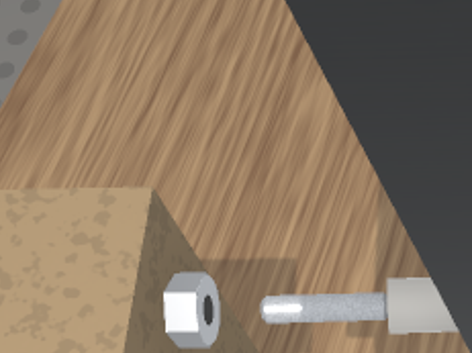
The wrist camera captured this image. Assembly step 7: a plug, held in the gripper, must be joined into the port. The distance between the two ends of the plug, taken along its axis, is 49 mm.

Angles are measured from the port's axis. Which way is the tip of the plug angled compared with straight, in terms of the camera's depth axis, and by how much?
Toward the camera, 4°
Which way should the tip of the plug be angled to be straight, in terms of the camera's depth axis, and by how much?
Away from the camera, 4°
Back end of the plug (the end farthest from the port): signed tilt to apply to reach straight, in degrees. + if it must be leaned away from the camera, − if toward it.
-4°
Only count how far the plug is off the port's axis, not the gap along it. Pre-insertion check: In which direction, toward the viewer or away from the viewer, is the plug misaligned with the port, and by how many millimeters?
Away from the viewer, 1.4 mm
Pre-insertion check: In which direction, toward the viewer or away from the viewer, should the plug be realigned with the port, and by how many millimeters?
Toward the viewer, 1.4 mm
